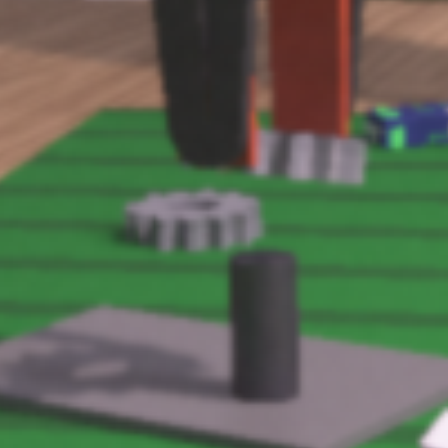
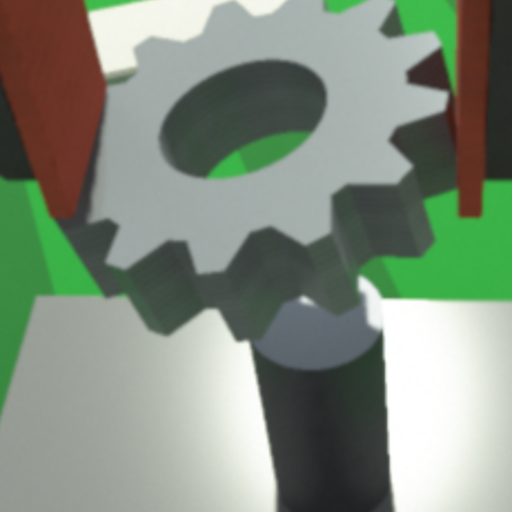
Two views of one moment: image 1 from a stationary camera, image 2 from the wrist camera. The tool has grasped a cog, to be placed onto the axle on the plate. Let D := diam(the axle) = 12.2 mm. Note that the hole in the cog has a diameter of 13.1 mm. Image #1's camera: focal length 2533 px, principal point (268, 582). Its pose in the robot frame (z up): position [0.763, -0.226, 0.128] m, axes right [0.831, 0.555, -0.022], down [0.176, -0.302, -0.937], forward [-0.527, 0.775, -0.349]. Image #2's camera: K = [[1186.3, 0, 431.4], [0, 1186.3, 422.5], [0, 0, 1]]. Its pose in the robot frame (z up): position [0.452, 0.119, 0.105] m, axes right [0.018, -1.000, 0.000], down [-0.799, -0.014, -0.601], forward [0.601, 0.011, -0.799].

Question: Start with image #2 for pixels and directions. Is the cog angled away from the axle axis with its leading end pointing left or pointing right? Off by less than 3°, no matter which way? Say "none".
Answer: Right
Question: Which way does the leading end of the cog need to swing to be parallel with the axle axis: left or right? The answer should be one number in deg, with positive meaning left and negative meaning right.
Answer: +13
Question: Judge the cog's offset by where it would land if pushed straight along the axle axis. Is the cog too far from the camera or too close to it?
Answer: Too far from the camera, by 1 mm.
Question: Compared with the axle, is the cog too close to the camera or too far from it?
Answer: Too far
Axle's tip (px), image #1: (262, 257)
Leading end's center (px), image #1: (271, 175)
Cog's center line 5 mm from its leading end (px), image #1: (274, 146)
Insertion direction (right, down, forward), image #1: [0.02, 0.94, 0.35]
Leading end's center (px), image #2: (274, 189)
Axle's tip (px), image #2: (315, 315)
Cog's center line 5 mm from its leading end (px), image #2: (252, 140)
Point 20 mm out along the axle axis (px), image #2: (293, 133)
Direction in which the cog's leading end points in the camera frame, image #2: [0.22, 0.58, 0.79]
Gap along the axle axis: 0.014 m
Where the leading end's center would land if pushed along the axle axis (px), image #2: (290, 308)
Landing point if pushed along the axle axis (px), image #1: (273, 255)
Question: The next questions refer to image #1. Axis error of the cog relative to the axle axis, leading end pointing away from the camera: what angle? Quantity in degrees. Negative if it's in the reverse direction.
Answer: -11
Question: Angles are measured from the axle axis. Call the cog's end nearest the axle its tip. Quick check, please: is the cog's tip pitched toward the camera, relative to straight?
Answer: Yes
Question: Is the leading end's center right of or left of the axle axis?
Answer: Right
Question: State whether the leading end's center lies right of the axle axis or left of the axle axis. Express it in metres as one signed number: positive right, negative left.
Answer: +0.002
